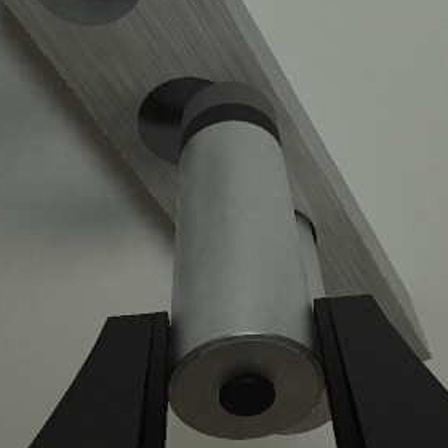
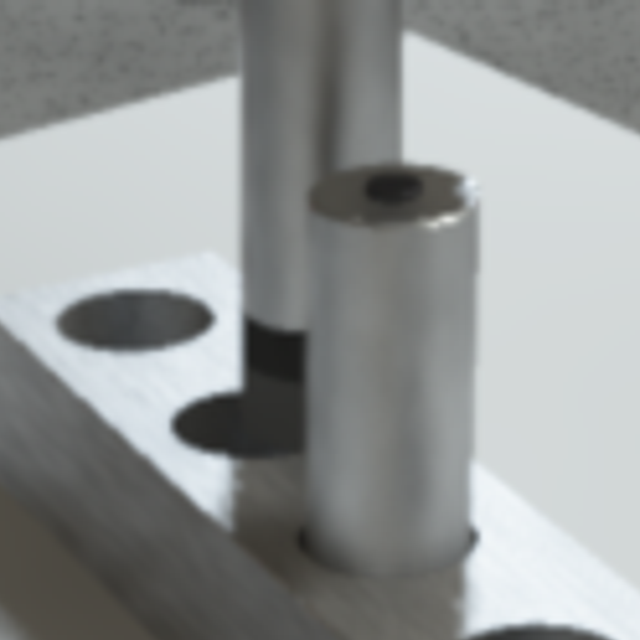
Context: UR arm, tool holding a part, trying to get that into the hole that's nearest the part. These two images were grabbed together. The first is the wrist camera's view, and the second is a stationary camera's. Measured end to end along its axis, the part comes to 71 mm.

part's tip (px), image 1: (229, 122)
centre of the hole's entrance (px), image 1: (190, 123)
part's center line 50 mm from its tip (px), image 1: (239, 282)
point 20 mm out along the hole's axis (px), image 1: (188, 174)
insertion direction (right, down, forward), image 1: [-0.09, -0.48, 0.87]
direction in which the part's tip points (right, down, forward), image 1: [-0.09, -0.48, 0.87]
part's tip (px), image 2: (319, 421)
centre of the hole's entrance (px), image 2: (254, 422)
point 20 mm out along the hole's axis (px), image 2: (253, 282)
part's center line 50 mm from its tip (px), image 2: (320, 58)
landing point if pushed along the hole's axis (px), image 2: (319, 422)
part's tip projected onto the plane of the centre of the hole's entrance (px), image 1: (229, 122)
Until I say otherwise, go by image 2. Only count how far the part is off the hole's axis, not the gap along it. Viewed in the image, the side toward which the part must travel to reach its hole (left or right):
Left
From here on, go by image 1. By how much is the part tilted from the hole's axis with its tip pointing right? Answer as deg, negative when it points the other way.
0
